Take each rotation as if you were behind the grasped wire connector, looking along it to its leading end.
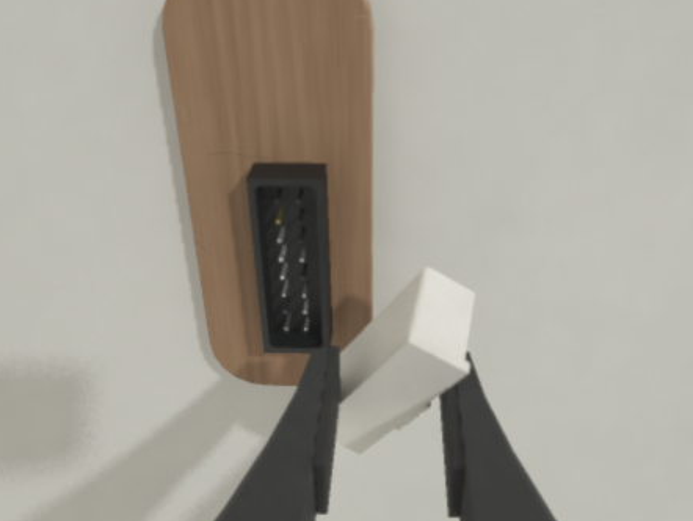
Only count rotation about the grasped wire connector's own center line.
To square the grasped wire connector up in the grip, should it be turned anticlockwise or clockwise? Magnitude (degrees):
Anticlockwise, 29.3 degrees
